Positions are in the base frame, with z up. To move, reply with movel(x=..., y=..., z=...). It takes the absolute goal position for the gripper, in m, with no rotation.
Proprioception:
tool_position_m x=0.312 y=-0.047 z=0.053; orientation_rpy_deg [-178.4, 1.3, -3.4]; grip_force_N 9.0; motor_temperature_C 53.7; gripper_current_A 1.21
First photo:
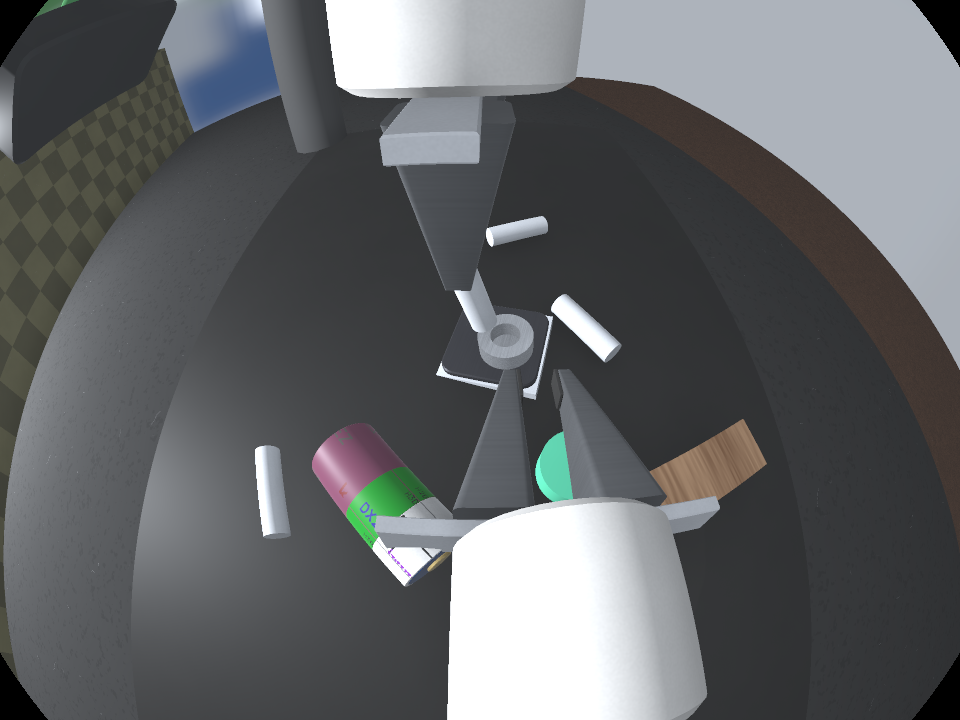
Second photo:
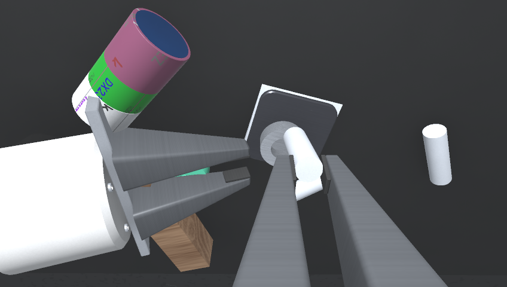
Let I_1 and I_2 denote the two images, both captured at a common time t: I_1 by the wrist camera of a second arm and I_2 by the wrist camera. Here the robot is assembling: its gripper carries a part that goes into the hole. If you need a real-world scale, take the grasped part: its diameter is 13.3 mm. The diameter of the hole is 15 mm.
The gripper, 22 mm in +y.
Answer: movel(x=0.312, y=-0.025, z=0.053)

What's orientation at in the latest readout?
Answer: [-178.4, 1.3, -3.4]
